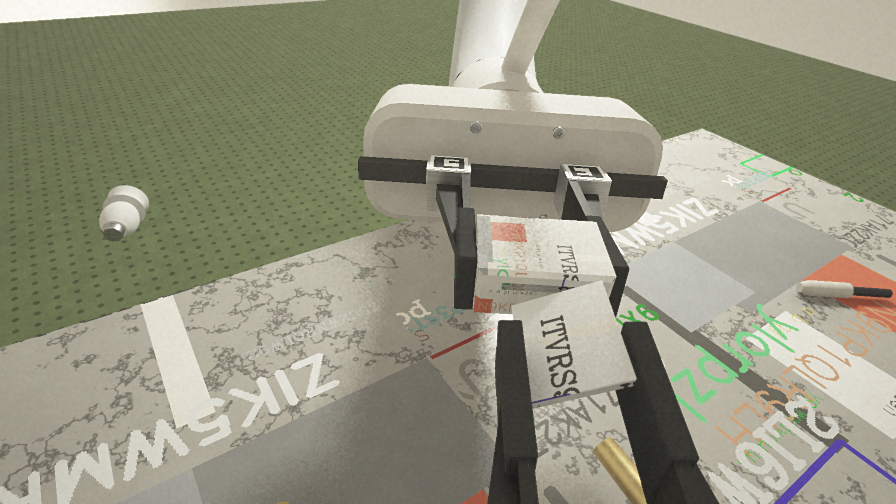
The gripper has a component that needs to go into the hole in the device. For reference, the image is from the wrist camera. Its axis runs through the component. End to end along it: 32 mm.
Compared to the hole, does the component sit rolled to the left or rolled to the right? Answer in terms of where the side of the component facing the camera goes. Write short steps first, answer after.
Across its leading end, its midline runs from [512, 307] to [602, 282]
Matched to the hole, that would run from [510, 292] to [602, 298]
So it's rolled about 26° to the left
Final answer: left
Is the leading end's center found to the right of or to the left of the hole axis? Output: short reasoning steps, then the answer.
Leading end at [556, 295], hole at [547, 289]
Gap along the axis ≈ 3.1 mm
Pushed straight in, it lands at [555, 287]
Its miss has a component of 7.8 px to the right
Scale that way ≈ 3.84 px/mm
Offset = 7.8 / 3.84 = 2.0 mm
Final answer: right
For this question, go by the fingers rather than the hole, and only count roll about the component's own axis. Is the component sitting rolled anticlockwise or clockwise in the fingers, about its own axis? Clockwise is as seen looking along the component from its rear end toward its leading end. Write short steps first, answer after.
Across its leading end, its midline runs from [512, 307] to [602, 282]
Square in the fingers, that would run from [510, 295] to [603, 296]
So it's rolled about 22° anticlockwise
Final answer: anticlockwise
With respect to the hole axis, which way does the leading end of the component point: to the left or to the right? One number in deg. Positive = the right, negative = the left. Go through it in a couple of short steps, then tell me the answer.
Leading end at [556, 295]
30 mm back along its center line: [577, 387]
If it were straight, that would be at [576, 390]
The difference has a component of 1.2 px to the right
At about 4.8 px/mm, that's 1.2 / 4.8 = 0.2 mm
Its rear end leans asin(0.2 / 30) = 0° that way
Final answer: 0
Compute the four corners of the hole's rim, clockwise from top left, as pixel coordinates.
[502, 282], [594, 288], [591, 295], [501, 289]
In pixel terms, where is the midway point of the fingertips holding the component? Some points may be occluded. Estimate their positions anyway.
[567, 345]
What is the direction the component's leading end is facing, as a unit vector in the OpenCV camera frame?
[0.02, -0.59, 0.81]
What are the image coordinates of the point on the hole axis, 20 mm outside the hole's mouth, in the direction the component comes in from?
[558, 345]
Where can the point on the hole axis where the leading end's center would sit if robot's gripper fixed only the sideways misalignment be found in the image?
[548, 297]
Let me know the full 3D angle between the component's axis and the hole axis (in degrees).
2
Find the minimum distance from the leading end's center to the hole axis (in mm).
2.0
